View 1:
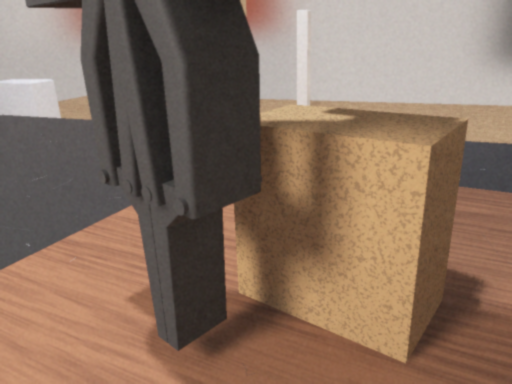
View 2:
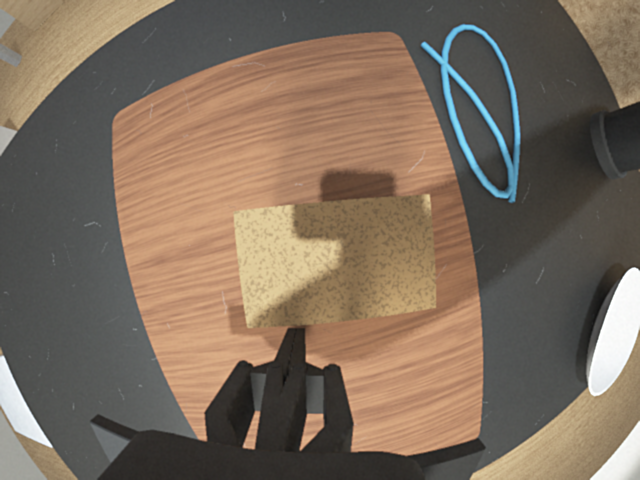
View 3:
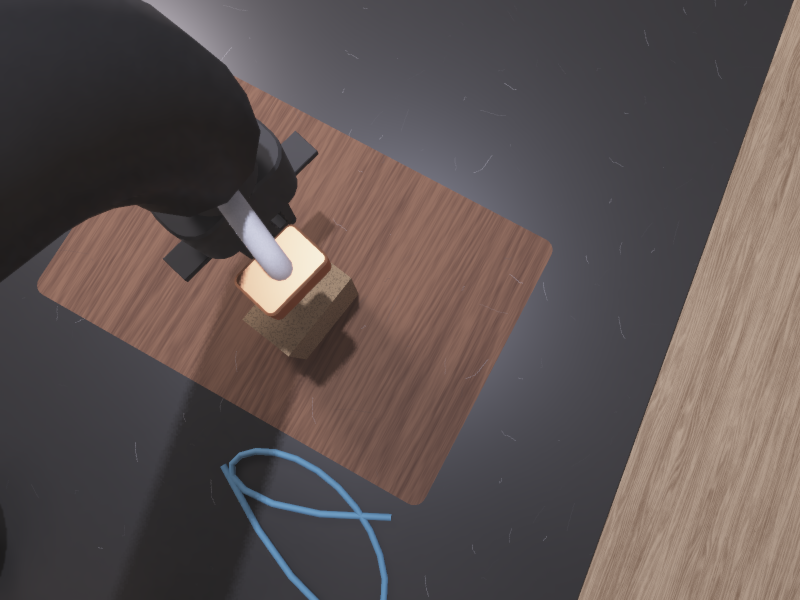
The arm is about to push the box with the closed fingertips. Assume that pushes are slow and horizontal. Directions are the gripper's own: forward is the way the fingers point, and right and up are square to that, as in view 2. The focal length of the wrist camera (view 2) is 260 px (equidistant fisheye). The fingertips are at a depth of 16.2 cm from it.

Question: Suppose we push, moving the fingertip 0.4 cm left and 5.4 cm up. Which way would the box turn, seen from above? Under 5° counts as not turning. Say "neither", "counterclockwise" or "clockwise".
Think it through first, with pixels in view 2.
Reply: The push goes from (296, 343) to (289, 263).
In view 2, it goes mostly up.
The center of mass is at (333, 254). Projected to the push's height, it's at (330, 250).
The push's line passes left of the center of mass.
Pushing up, left of the center of mass, turns it clockwise.
Answer: clockwise
